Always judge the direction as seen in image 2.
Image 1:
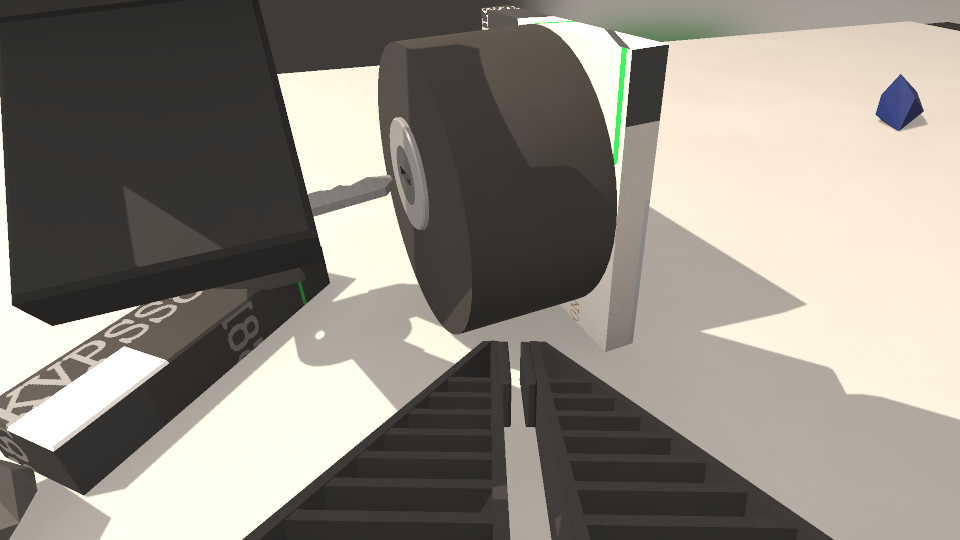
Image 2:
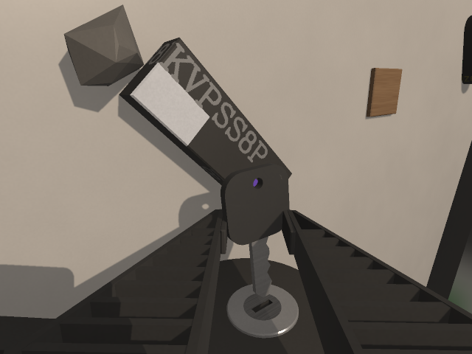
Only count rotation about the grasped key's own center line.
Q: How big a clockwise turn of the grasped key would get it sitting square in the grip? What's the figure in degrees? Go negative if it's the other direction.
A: 31.3
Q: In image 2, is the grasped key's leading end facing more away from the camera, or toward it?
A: Away
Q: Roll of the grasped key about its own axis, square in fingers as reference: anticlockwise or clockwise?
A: Anticlockwise
